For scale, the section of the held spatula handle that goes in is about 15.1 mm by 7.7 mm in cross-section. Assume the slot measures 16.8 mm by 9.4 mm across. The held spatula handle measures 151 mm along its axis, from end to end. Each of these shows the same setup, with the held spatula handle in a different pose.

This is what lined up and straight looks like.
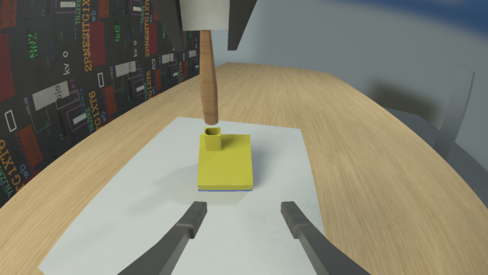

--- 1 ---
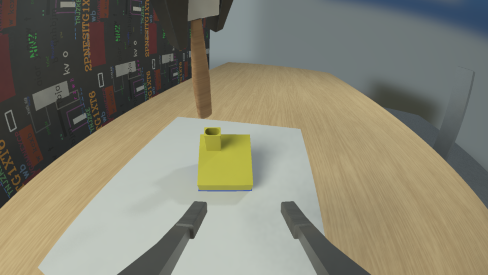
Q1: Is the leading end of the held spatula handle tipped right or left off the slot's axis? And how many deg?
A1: 0.0°
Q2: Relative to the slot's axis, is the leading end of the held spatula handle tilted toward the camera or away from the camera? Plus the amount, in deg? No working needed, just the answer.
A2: Away, 2.2°
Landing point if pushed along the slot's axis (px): x=207, y=129
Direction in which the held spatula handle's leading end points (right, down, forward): [-0.09, 0.47, 0.88]
